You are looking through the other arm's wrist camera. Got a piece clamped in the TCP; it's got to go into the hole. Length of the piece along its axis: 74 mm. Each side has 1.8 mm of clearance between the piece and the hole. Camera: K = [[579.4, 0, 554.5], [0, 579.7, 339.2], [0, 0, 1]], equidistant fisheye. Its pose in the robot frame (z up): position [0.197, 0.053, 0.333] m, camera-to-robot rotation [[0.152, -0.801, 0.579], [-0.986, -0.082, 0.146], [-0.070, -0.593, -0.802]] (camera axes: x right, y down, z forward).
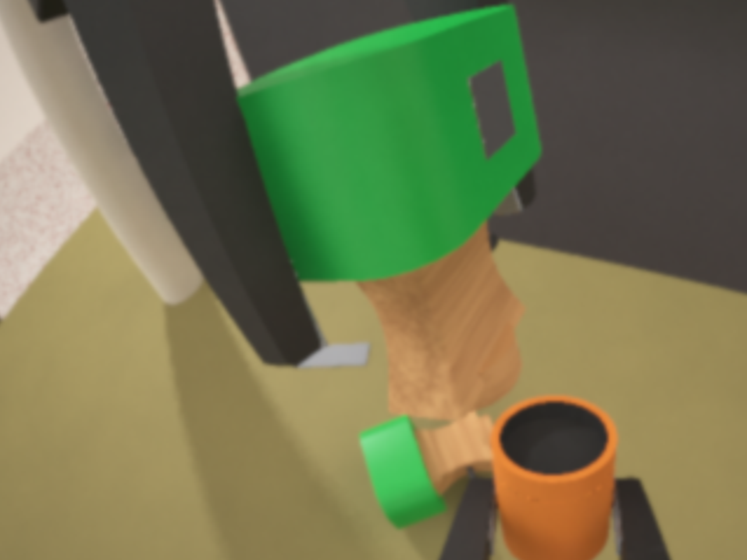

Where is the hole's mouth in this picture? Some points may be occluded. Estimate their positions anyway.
(553, 435)
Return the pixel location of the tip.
(468, 377)
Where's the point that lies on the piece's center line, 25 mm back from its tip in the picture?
(437, 282)
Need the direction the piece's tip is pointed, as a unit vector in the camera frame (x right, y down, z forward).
[0.16, 0.79, 0.59]
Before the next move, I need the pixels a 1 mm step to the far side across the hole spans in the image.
2.6
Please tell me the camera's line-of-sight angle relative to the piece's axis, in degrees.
53
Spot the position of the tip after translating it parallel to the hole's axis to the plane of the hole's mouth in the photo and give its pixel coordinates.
(479, 456)
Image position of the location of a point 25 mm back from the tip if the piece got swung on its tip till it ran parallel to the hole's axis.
(456, 277)
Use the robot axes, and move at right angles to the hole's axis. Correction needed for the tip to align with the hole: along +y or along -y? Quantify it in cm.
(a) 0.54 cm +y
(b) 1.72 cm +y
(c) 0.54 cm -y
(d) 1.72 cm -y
d
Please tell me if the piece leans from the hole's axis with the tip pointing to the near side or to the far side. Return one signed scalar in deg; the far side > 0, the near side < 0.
2
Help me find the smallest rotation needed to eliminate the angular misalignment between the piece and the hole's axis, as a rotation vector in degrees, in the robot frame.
[7, 4, -3]
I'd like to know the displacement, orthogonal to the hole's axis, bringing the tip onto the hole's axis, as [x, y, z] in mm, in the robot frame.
[10.1, -17.2, -3.7]
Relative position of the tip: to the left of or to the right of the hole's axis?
Left
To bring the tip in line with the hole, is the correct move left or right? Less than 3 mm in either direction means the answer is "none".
Right
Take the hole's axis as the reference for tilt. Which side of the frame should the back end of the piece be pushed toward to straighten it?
Right
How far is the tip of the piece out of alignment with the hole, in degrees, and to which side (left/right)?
9 degrees, right
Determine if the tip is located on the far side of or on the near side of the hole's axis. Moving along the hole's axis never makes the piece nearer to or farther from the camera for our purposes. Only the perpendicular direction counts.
Near side
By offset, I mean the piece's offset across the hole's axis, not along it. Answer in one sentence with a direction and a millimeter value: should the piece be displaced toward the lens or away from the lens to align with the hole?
It should be displaced 5.8 mm away from the lens.
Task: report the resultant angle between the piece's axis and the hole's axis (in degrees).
9
